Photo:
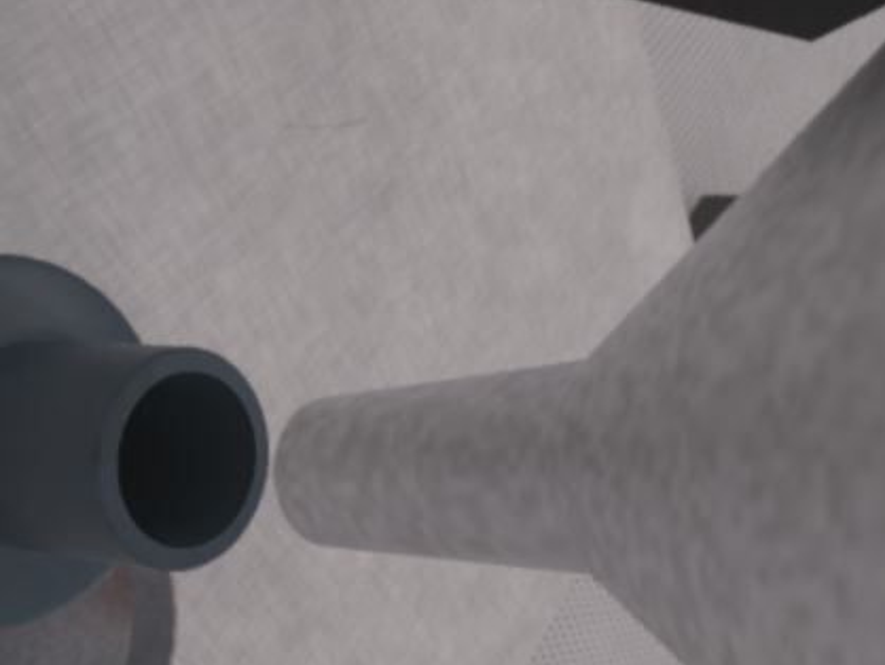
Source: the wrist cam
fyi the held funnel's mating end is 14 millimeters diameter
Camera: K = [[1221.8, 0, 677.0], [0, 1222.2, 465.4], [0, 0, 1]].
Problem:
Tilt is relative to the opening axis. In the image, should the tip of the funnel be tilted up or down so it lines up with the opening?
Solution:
up

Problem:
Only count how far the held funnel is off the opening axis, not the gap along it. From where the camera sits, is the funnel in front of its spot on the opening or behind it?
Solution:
in front

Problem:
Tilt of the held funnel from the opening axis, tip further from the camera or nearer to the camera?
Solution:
further

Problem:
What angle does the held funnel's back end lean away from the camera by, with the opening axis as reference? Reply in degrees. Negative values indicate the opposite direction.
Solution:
-7
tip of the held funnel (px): (333, 472)
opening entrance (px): (191, 460)
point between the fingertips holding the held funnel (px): (695, 464)
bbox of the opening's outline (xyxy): [117, 371, 256, 548]
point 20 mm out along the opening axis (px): (382, 479)
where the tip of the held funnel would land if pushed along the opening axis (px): (144, 453)
